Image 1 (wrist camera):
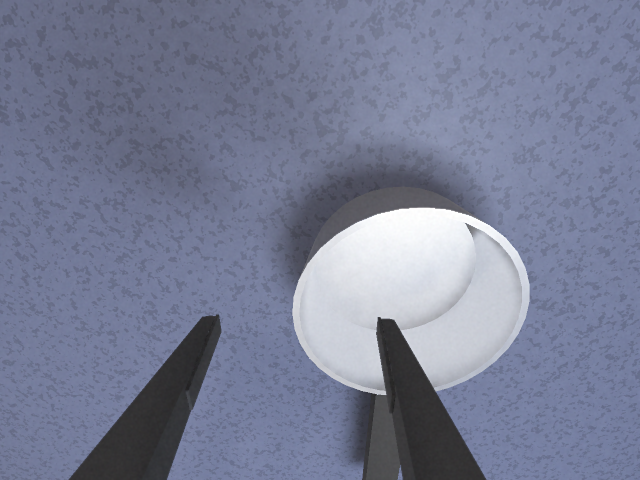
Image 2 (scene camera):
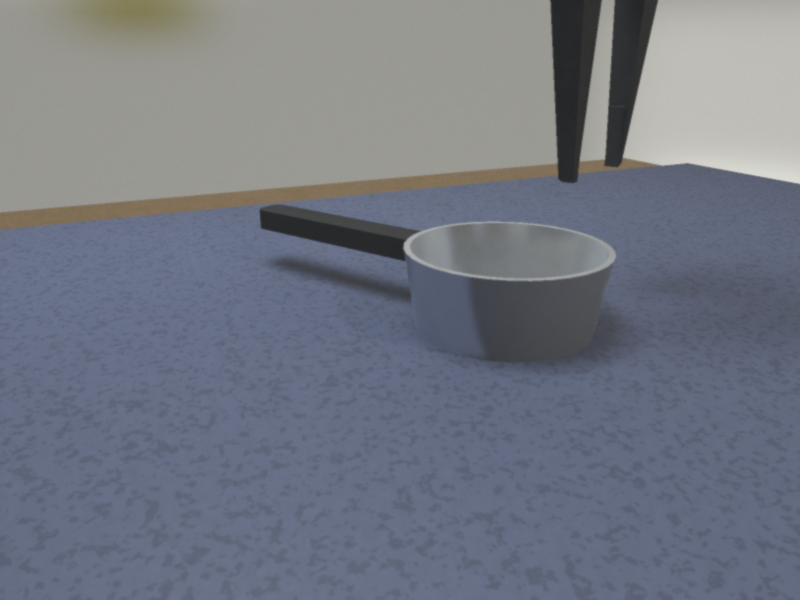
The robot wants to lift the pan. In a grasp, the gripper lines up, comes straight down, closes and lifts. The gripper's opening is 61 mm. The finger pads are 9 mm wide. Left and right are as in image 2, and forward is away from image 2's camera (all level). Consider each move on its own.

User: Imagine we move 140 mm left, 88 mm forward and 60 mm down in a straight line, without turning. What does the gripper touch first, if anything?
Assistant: The pan

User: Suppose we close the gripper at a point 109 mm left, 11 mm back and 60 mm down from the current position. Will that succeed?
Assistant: No

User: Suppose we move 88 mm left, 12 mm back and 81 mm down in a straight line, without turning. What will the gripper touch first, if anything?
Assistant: The pan

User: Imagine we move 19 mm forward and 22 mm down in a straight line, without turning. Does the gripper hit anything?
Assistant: No
